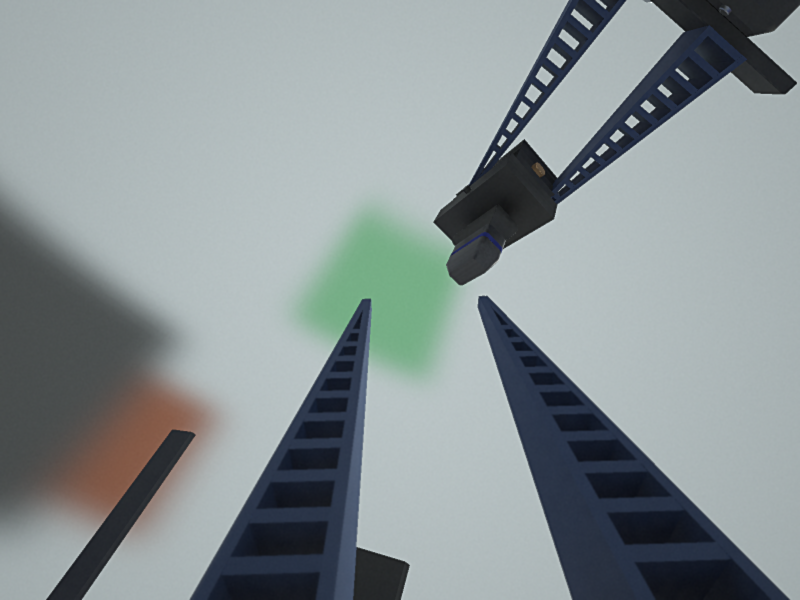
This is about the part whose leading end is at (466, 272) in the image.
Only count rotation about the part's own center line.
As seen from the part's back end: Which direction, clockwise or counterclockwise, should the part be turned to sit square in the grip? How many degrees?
11° clockwise
